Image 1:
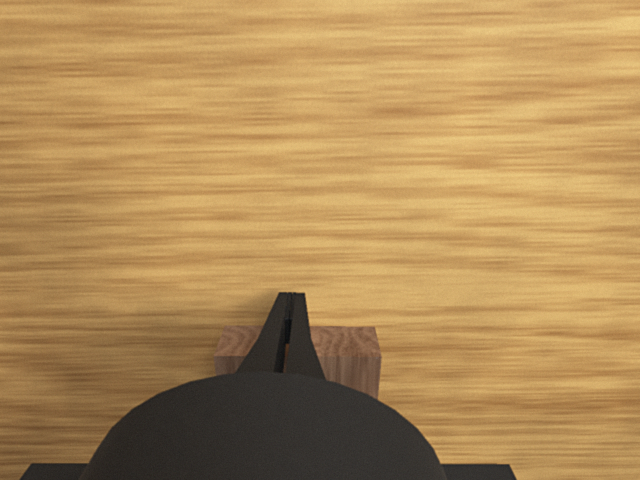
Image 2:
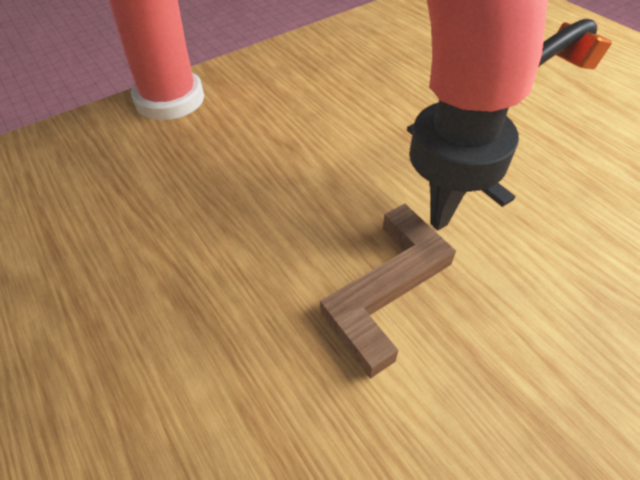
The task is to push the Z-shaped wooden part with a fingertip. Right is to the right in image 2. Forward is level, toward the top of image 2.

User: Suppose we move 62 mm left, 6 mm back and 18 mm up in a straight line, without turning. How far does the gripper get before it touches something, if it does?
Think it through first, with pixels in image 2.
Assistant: Path of the gripper's tip: (438, 225) to (377, 218)
Height above the table: 8 mm to 27 mm
After 12 mm, a finger hits the Z-shaped wooden part at (422, 219).
Answer: About 12 mm
